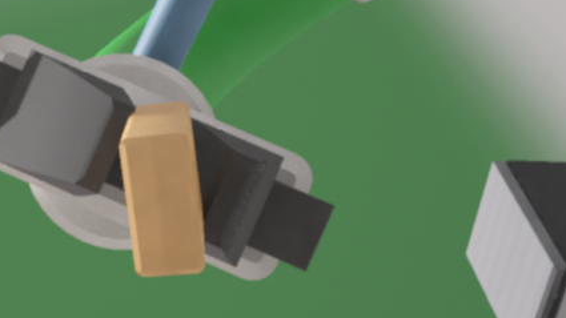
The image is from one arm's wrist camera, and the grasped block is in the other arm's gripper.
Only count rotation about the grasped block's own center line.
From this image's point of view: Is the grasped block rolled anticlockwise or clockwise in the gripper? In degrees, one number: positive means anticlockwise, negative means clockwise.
+31
